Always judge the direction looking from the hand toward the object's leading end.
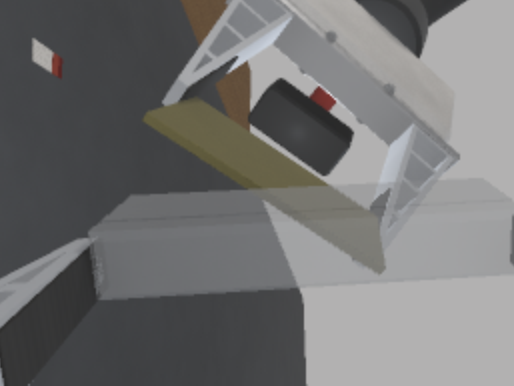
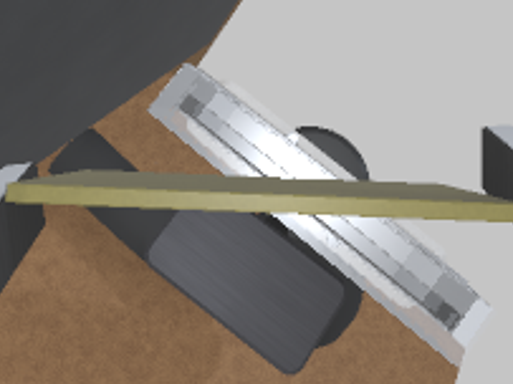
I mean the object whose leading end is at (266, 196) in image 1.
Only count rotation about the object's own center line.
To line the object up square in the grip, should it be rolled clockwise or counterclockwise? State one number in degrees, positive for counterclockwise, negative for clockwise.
7

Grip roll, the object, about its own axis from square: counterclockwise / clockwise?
clockwise
